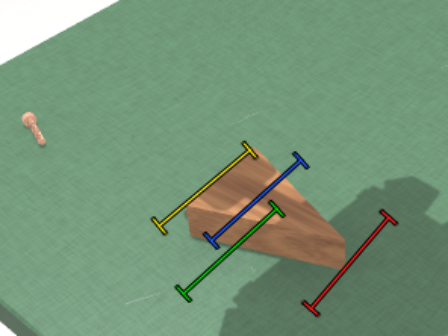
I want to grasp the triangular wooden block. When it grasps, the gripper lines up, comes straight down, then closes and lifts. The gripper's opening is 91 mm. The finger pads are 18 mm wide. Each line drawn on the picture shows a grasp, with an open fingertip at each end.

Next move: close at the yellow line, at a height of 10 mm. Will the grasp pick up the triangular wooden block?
No.
